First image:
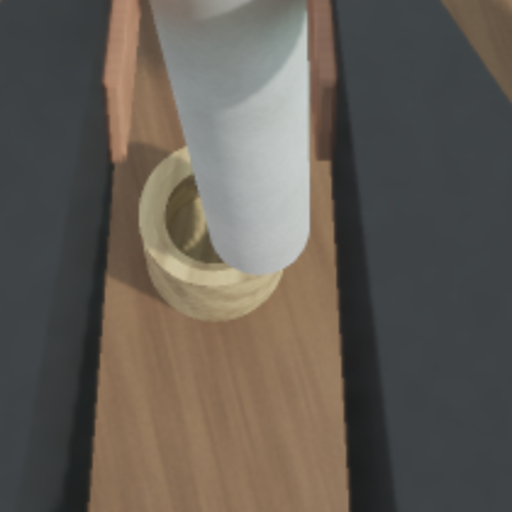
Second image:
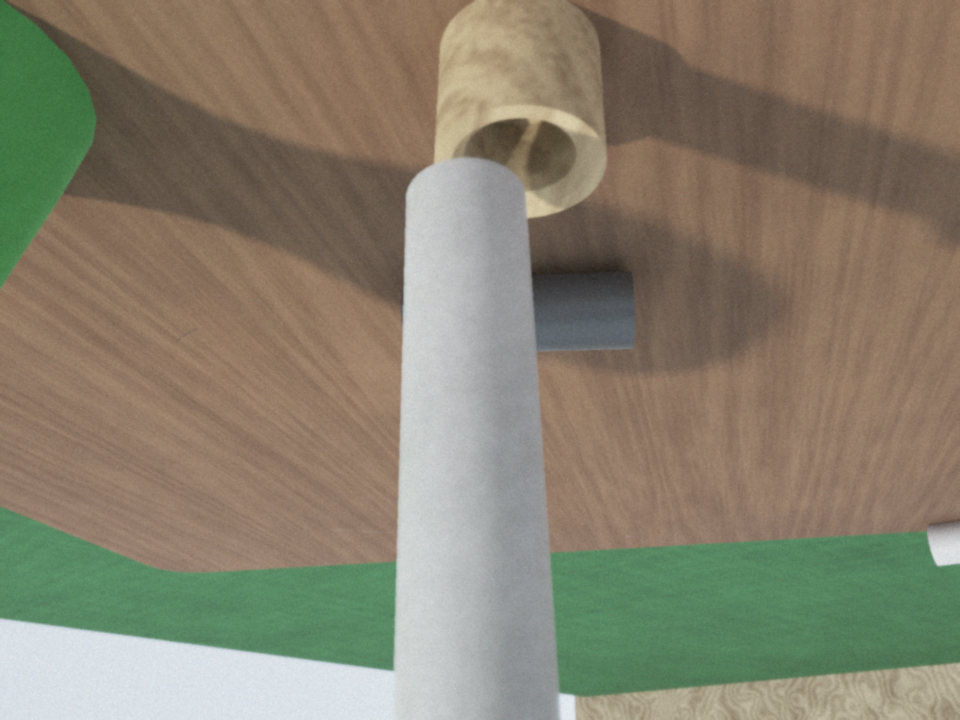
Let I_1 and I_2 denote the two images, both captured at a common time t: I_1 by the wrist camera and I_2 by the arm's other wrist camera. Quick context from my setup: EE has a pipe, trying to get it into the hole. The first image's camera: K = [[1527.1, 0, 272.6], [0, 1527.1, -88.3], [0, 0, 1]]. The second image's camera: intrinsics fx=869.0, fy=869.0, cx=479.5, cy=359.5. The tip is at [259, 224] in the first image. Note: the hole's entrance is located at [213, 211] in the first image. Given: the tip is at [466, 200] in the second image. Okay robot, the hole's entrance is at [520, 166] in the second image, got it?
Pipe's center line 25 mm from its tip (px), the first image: [251, 169]
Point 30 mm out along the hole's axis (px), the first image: [208, 130]
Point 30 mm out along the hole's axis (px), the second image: [521, 398]
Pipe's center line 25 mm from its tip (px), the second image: [470, 402]
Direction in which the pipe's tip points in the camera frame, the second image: [-0.02, -0.86, 0.51]
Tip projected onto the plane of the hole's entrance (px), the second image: [467, 140]
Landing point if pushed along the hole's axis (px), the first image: [258, 243]

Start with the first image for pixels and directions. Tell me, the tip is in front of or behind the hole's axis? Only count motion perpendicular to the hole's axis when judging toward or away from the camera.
In front

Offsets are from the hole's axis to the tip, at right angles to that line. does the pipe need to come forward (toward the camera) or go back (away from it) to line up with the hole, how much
back, 4.6 mm

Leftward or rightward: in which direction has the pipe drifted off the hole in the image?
Rightward

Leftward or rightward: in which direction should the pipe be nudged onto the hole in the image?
Leftward

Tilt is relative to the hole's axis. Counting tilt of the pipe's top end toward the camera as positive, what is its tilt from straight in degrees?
4°

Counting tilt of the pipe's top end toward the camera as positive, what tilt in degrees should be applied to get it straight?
-4°

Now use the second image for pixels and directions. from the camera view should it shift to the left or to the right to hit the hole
to the right
